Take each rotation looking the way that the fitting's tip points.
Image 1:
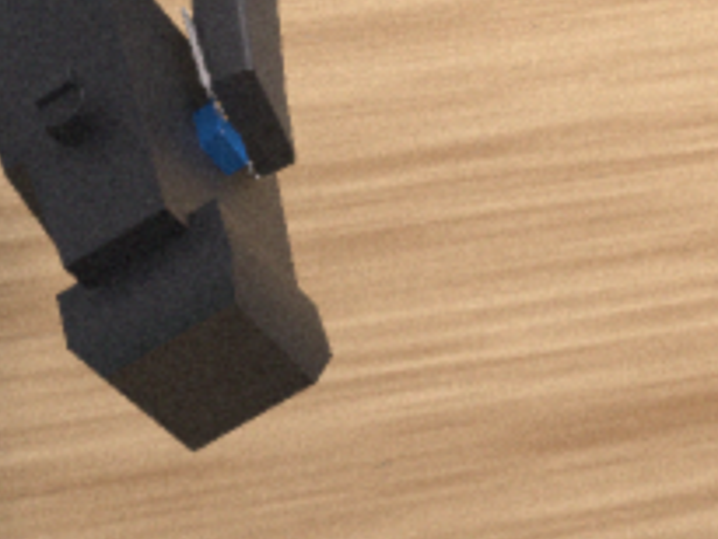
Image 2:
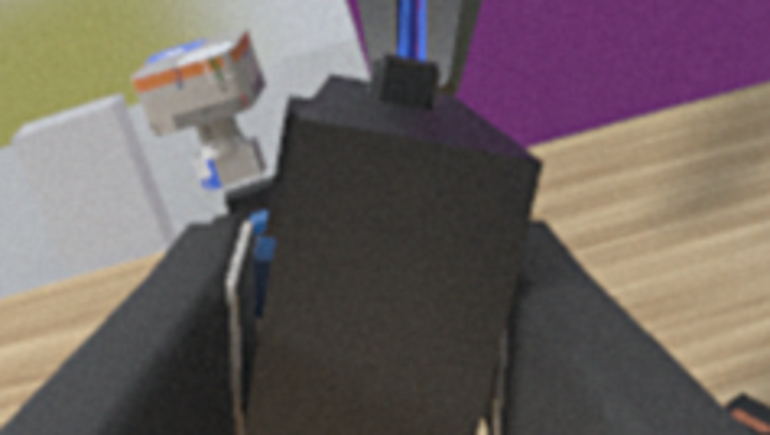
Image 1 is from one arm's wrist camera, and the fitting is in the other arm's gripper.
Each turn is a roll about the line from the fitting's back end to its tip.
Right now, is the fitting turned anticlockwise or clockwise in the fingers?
clockwise
